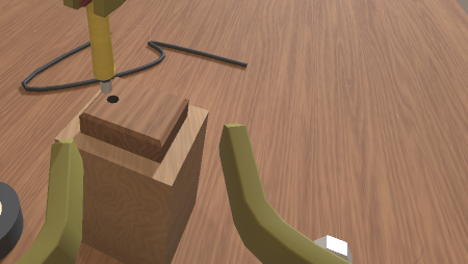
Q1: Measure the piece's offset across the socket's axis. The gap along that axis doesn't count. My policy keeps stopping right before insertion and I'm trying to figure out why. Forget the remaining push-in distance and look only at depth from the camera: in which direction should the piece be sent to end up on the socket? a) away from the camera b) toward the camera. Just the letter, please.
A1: a
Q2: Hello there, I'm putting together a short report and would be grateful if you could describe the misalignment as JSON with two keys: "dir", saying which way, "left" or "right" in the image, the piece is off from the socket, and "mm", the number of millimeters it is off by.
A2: {"dir": "left", "mm": 3}
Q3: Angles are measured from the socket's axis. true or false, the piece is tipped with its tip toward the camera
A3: false
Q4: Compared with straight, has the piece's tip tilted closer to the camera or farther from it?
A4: Farther from the camera.
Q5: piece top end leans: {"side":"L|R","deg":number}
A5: {"side":"L","deg":3}
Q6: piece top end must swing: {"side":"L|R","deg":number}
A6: {"side":"R","deg":3}
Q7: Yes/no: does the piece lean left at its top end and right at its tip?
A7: yes
